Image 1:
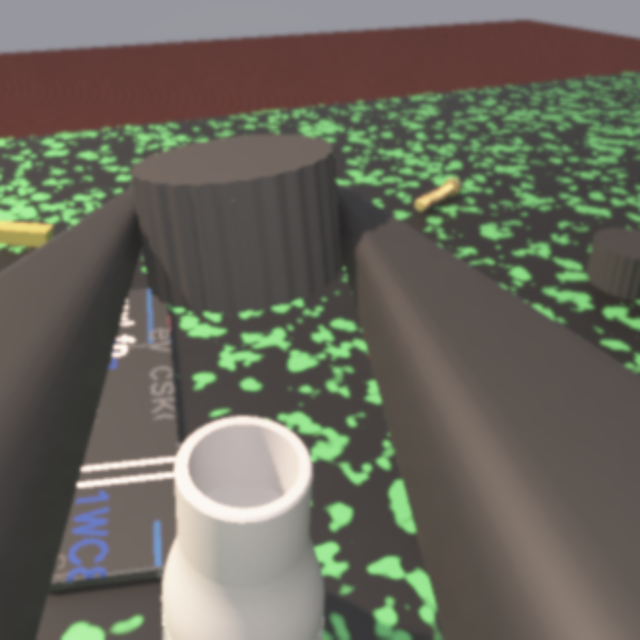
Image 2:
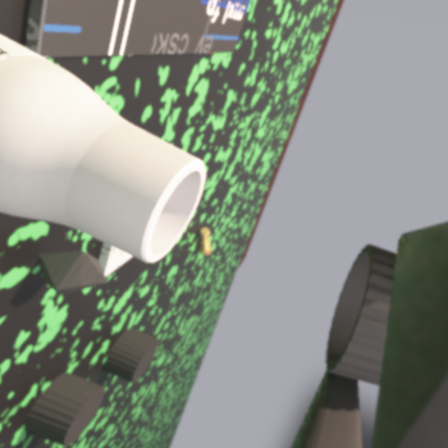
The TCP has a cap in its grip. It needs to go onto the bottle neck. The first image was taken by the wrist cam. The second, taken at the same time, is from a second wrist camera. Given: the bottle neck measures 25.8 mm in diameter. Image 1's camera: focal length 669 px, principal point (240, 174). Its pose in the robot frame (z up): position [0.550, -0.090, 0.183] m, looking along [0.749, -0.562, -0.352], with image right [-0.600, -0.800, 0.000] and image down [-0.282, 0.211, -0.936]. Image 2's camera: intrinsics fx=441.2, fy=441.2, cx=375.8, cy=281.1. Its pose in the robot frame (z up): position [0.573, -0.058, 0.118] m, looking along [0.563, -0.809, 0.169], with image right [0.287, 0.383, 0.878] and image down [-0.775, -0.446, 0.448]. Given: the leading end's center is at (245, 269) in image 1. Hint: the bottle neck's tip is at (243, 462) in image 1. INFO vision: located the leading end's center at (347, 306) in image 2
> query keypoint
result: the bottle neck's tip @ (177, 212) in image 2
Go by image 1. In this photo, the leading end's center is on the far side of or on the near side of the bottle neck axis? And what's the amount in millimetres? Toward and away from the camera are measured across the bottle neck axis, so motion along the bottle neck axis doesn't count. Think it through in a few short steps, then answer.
Image 1: leading end at (245, 269), bottle neck at (243, 462)
Image 2: leading end at (347, 306), bottle neck at (177, 212)
Let g be the gap along the axis, d the offset away from image 1's camera, and s the offset to the right in image 1
s ≈ 0.2 mm
In image 1 it looks 28.1 mm out along the axis: 0.72 g + 0.69 d = 28.1
In image 2 it looks 40.8 mm out along the axis: 0.96 g + 0.25 d + 0.1 s = 40.8
Solving: g = 43.8 mm, d = -4.9 mm
Answer: Near side, 4.9 mm

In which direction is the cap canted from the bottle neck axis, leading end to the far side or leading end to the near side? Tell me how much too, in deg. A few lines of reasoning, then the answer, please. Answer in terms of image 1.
If it were straight, the cap would be seen about 61° from end-on
It's seen about 68° from end-on
Its back end leans 68 - 61 = 7° to the far side, so its leading end points to the near side
Answer: Near side, 7 deg
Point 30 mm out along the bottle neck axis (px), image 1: (244, 326)
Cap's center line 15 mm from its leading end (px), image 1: (234, 178)
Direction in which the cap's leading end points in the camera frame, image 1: [0.12, 0.96, 0.24]
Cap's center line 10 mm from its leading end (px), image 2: (387, 319)
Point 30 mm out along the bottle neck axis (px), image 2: (298, 272)
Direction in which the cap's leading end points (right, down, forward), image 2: [-0.92, -0.31, -0.23]
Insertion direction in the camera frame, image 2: [-0.88, -0.45, -0.17]
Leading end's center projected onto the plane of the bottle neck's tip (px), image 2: (168, 218)
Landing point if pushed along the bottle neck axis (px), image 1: (244, 482)
